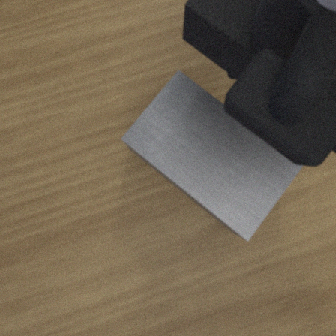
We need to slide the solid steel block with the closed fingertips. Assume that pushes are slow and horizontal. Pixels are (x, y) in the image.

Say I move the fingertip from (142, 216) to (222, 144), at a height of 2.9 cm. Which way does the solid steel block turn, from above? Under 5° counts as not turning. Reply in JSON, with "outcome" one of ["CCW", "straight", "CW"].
{"outcome": "straight"}
